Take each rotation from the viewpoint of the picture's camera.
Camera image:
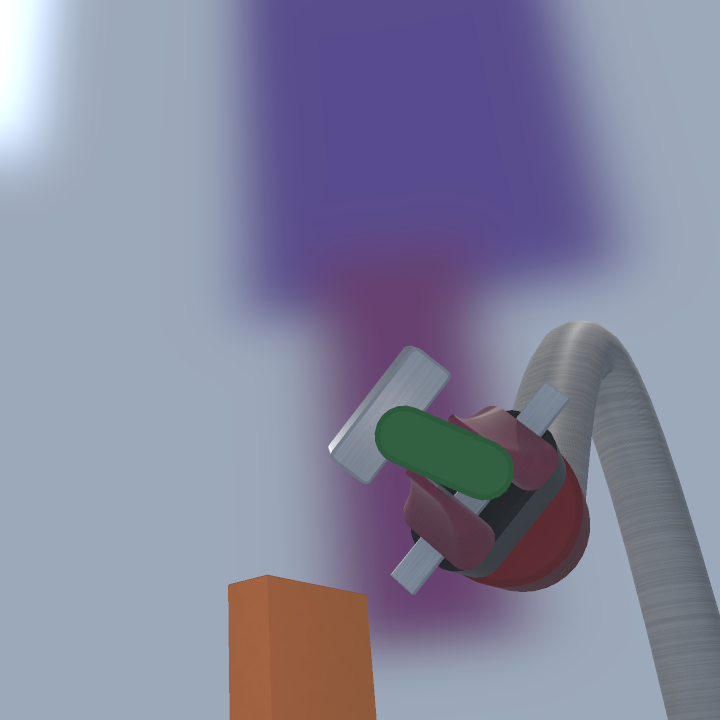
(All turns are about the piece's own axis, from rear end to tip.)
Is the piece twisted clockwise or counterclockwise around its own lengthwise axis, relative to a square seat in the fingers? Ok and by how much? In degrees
counterclockwise, 15.6°
